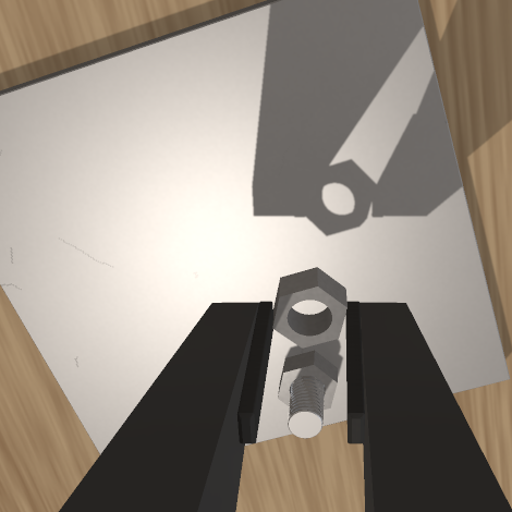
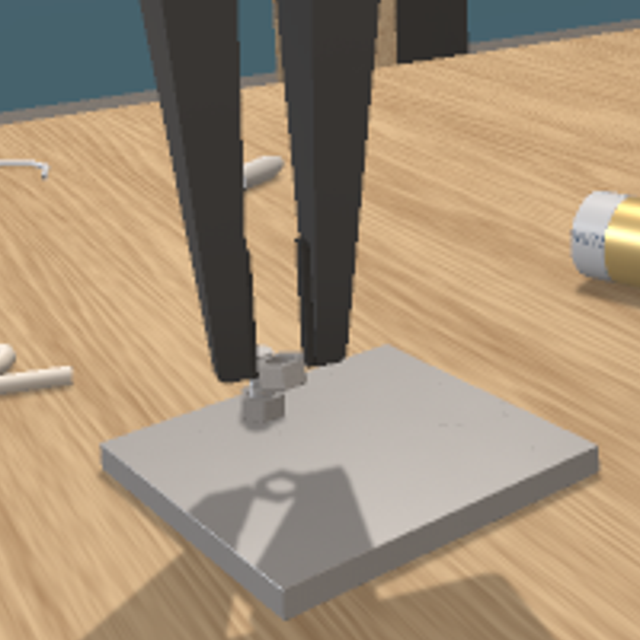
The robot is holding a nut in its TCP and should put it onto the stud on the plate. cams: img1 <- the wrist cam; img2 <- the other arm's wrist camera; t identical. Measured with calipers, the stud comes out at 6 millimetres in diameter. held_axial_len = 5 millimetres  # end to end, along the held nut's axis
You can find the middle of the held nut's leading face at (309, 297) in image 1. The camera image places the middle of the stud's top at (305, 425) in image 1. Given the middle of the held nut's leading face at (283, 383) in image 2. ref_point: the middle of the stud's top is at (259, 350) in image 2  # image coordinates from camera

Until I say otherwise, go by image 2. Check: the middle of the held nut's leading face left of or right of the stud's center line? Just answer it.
Right
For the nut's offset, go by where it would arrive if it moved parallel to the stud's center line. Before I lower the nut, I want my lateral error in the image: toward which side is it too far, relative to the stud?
The right.
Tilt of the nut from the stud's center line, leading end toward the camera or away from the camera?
Toward
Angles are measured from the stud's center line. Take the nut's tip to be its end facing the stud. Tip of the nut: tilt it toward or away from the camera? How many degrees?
Away, 7°
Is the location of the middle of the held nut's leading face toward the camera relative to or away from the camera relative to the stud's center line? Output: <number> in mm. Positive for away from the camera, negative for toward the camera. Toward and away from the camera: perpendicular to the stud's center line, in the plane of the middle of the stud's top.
-24.8
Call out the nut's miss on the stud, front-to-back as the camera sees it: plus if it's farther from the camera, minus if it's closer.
-24.8 mm
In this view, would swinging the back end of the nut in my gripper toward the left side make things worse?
Yes
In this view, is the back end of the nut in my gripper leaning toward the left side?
Yes
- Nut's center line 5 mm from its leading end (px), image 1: (309, 317)
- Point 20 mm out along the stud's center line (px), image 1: (299, 510)
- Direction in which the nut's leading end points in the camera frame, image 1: [-0.04, -0.60, 0.80]
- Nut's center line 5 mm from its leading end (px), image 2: (280, 360)
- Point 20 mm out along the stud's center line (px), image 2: (254, 266)
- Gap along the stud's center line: 2.8 mm
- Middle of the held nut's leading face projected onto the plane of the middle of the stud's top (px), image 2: (284, 396)
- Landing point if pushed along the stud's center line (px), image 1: (310, 288)
